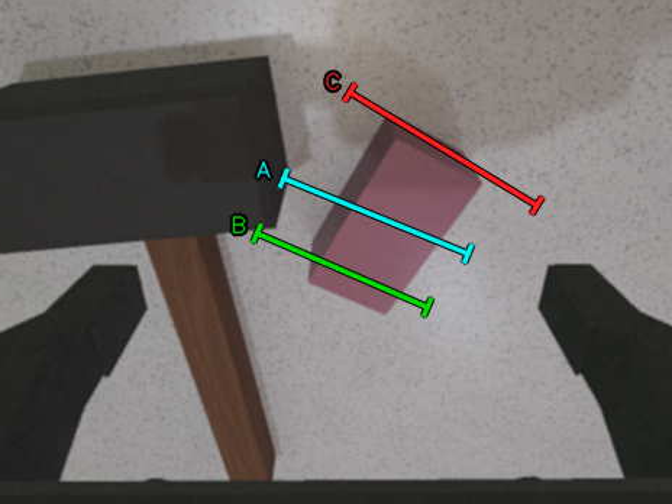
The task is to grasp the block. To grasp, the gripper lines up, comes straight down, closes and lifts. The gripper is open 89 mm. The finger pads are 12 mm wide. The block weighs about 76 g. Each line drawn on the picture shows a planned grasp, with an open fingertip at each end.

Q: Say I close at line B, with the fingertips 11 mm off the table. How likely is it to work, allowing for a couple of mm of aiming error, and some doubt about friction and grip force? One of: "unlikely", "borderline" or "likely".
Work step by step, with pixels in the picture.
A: Open fingertips: (257, 233) and (427, 307)
Way in: clear.
The fingers overlap it by 21 mm from their tips.
Width at the pads: 36 mm
Once gripped, the pads press on it head-on.
Weight: about 76 g
Center of mass: (387, 215), 35 mm horizontally from the middle of where it's gripped
The pads can hold that.
Answer: likely
